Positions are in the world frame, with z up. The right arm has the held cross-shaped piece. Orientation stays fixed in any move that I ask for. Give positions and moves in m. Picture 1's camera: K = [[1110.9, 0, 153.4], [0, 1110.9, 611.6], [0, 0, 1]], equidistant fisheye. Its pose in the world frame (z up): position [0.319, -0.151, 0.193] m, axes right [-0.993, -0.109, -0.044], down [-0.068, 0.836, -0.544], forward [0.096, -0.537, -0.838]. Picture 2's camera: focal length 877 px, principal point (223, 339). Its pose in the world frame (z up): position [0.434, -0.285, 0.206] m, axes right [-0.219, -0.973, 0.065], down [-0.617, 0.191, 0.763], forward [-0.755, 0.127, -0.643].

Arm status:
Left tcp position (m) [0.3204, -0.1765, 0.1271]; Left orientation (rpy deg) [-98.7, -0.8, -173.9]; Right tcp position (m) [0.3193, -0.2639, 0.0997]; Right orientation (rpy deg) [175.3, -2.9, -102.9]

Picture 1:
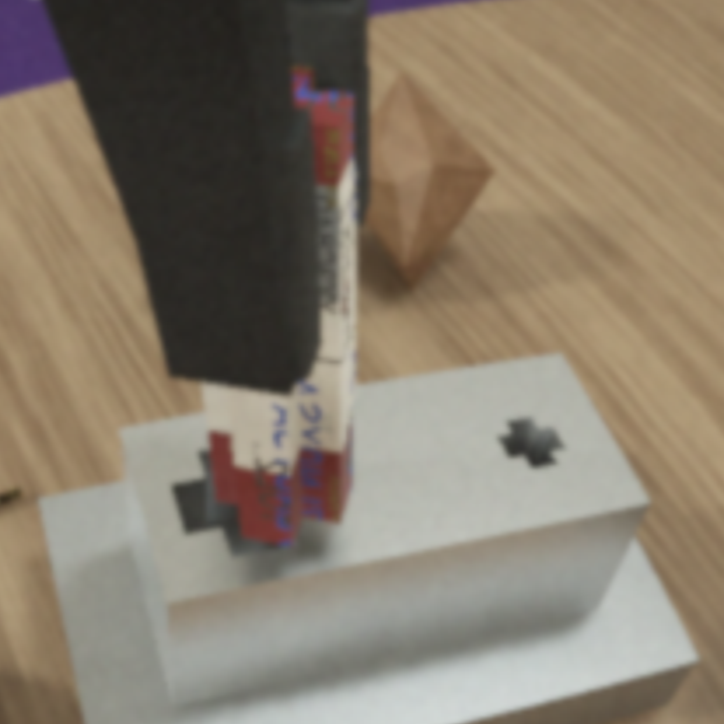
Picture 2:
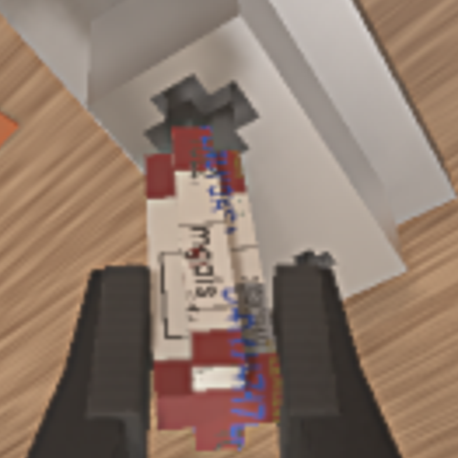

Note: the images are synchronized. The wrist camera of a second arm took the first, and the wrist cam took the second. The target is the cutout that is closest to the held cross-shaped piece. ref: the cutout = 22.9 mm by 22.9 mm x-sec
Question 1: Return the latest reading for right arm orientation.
[175.3, -2.9, -102.9]
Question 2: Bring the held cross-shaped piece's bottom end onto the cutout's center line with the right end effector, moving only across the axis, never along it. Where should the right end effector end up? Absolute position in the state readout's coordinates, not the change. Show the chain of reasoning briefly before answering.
Now at [0.3193, -0.2639, 0.0997]
Move by [0.0062, -0.0038, 0.0000]
x: 0.3193 + 0.0062 = 0.3255
y: -0.2639 - 0.0038 = -0.2677
z: 0.0997 + 0.0000 = 0.0997
=> [0.3255, -0.2677, 0.0997]
